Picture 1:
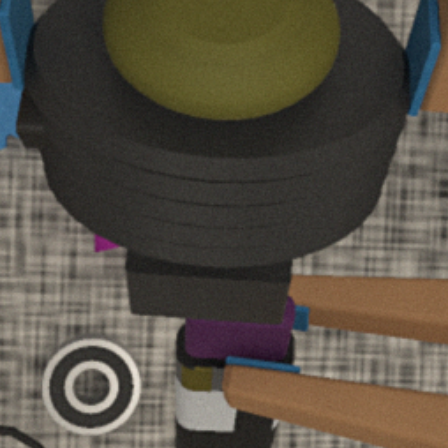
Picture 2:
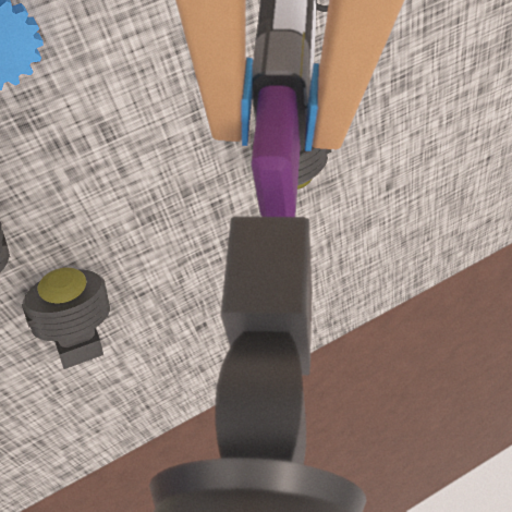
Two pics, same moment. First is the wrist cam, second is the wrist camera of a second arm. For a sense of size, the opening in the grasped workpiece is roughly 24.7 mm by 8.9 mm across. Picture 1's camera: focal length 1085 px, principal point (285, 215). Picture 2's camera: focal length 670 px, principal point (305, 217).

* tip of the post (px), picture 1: (241, 305)
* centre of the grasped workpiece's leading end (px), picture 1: (208, 284)
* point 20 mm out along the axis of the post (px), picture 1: (246, 266)
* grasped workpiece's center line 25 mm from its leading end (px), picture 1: (211, 232)
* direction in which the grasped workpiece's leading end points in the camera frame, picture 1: [-0.08, 0.46, 0.88]
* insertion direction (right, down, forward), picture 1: [-0.09, 0.47, 0.88]
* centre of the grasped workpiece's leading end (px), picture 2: (274, 255)
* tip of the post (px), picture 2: (273, 198)
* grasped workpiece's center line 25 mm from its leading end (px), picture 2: (268, 362)
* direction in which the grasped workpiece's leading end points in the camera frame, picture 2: [0.03, -0.83, 0.55]
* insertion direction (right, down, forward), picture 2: [0.04, -0.83, 0.55]
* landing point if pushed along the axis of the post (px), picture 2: (277, 216)
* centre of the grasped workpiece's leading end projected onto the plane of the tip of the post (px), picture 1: (207, 304)

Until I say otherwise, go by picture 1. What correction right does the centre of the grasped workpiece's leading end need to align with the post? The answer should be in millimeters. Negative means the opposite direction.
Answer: 7.3

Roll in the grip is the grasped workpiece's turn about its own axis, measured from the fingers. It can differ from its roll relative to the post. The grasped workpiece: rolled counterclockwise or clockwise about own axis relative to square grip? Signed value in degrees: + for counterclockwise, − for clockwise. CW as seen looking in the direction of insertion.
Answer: -1

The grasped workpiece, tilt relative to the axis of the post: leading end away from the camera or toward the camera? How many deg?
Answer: away, 1°

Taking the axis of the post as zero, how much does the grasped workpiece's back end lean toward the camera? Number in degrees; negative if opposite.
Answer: 1

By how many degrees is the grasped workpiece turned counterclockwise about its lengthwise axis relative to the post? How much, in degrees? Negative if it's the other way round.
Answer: -1
